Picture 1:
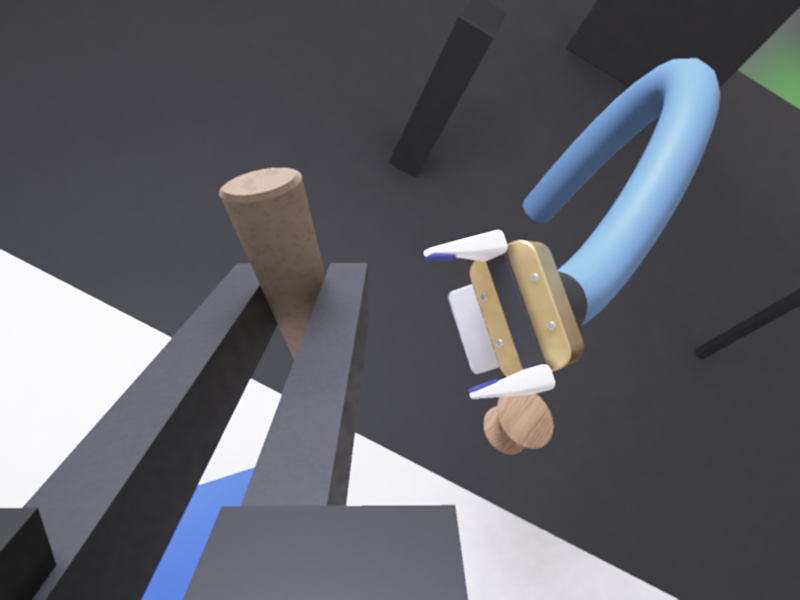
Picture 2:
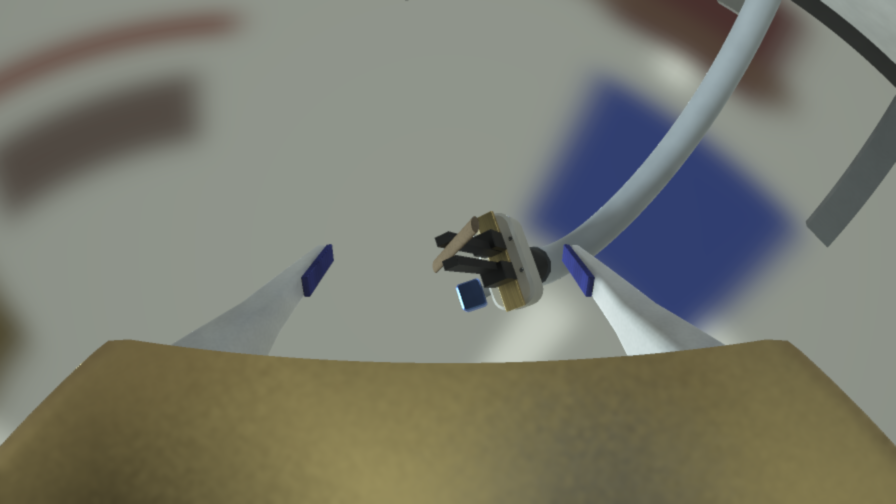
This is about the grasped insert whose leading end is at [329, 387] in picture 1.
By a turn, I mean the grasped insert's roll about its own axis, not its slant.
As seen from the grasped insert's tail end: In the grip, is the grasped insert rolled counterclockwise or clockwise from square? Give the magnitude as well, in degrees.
17° counterclockwise
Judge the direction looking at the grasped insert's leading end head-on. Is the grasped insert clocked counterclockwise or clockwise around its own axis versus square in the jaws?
Clockwise
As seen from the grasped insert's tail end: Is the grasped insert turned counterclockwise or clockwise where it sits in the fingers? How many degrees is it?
17° counterclockwise
